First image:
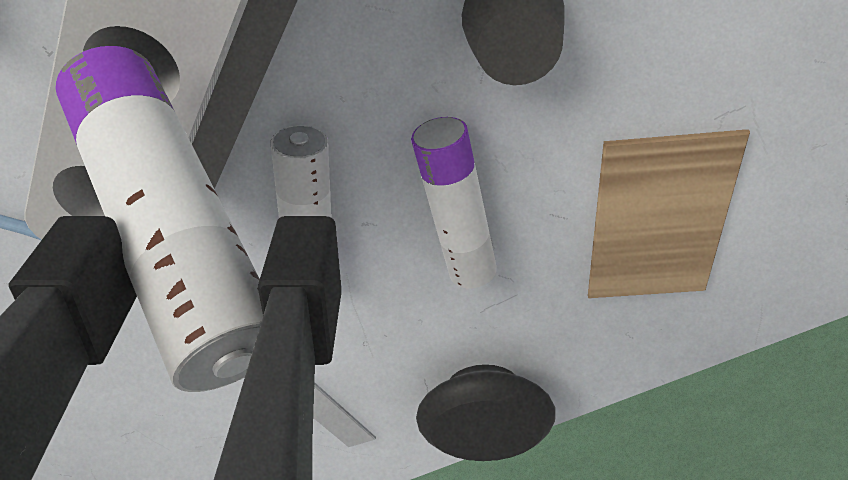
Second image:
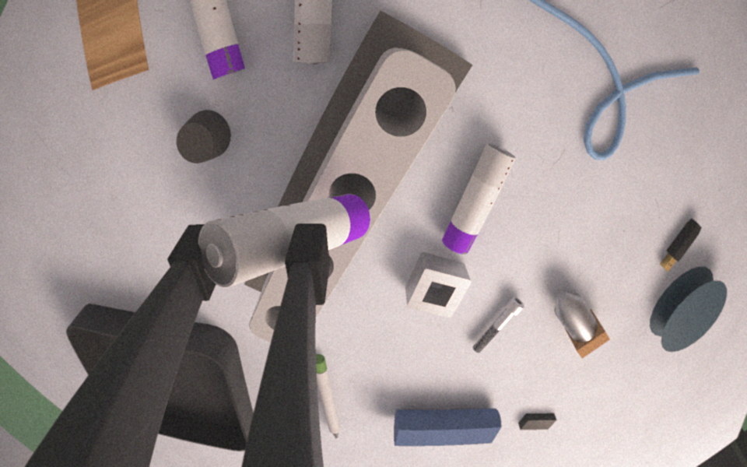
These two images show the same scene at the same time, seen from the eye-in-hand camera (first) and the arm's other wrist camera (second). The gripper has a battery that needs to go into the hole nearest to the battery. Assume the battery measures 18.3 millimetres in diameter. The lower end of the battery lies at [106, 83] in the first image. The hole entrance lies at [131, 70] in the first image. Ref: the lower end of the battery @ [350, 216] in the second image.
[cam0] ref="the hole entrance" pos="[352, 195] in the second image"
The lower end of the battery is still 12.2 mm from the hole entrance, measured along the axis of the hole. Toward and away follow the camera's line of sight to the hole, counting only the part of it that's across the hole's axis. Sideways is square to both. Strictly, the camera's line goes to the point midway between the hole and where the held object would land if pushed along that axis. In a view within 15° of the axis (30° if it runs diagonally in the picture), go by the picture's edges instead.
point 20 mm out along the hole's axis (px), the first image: [99, 123]
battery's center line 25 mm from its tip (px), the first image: [148, 174]
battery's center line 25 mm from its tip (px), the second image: [310, 227]
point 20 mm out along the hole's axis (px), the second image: [349, 216]
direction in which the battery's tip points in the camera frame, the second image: [0.50, -0.19, 0.85]
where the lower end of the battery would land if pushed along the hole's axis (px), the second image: [352, 203]
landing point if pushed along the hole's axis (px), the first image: [126, 53]
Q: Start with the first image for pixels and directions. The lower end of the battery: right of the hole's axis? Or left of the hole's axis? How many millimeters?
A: 2.6 mm left
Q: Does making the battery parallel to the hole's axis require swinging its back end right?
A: no
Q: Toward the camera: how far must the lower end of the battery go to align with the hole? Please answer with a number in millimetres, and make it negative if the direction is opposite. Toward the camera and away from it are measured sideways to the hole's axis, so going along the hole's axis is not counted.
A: -3.0
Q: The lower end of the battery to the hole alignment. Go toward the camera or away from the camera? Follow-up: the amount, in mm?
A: 3.0 mm away
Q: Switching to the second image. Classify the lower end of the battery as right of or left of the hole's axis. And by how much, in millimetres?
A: 0.5 mm right
